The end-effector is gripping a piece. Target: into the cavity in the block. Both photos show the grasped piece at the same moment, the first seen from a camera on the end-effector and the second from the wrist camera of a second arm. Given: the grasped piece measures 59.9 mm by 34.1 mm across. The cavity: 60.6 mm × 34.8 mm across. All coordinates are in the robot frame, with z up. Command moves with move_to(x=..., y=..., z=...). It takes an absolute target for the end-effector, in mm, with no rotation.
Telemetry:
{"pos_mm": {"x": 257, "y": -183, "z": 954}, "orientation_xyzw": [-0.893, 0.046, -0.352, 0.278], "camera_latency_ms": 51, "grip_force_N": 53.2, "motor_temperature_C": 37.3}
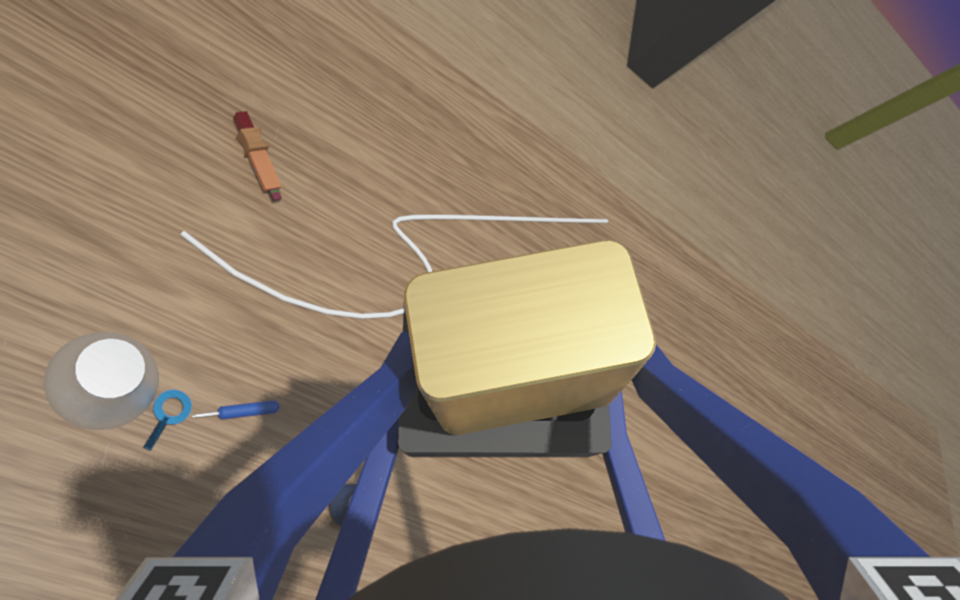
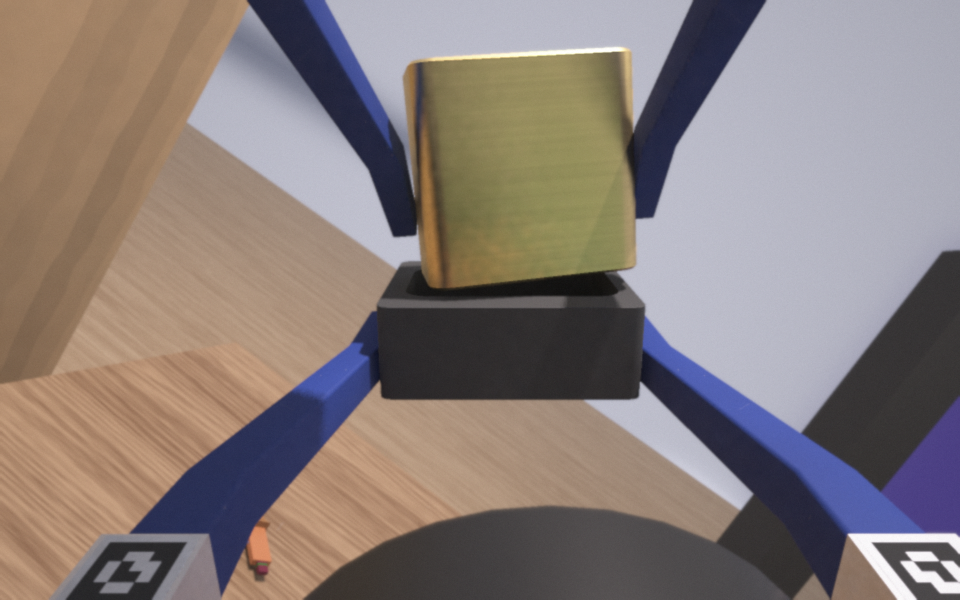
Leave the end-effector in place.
move_to(x=257, y=-183, z=954)
